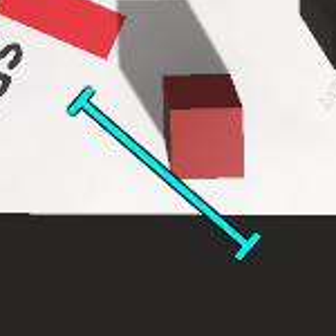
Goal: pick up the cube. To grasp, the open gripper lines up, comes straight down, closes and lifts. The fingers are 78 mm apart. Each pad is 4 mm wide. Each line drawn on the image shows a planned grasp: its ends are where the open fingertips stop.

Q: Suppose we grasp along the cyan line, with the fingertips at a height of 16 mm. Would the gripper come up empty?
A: Yes
